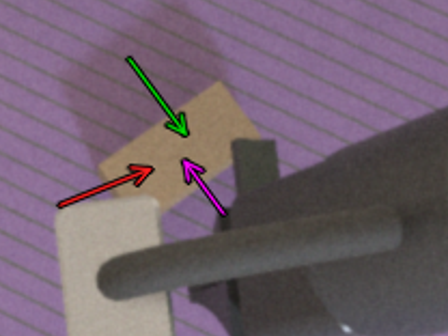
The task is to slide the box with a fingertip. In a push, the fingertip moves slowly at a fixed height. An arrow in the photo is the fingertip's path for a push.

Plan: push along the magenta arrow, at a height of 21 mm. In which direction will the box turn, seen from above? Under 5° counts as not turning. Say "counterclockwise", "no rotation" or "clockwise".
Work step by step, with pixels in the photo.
The push goes from (223, 213) to (185, 161).
In the photo, it goes mostly up.
The center of mass is at (178, 156).
The push's line passes through the center of mass.
Pushing up, through the center of mass, slides it with almost no turn.
Answer: no rotation
